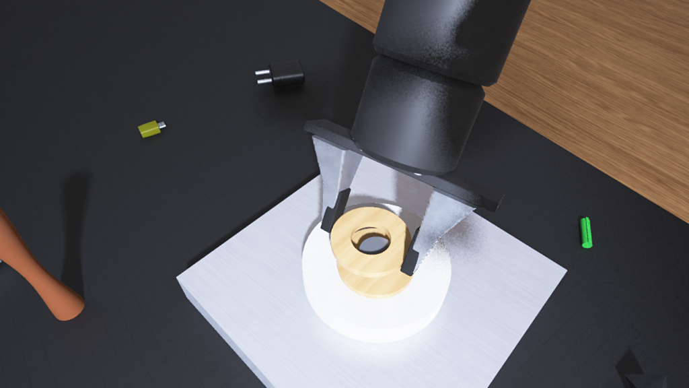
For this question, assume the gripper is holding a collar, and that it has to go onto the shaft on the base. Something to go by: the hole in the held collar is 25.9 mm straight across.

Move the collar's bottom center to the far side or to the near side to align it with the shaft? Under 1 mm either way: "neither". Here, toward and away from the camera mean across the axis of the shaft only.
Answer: near side
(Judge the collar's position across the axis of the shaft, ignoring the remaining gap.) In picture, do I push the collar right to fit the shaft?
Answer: Yes
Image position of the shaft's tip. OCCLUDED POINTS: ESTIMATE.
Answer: (377, 251)
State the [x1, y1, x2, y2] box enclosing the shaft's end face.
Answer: [359, 236, 395, 267]
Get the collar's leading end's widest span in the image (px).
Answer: 80
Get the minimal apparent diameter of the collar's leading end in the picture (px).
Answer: 65
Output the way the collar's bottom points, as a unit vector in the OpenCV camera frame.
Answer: [-0.01, 0.67, 0.74]
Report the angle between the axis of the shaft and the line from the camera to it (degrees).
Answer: 35
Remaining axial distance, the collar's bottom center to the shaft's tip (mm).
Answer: 1 mm
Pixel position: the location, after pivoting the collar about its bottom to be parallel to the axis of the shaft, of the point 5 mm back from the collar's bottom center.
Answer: (370, 238)
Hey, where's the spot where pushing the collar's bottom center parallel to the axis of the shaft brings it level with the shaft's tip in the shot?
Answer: (370, 243)
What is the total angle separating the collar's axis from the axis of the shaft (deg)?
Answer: 0
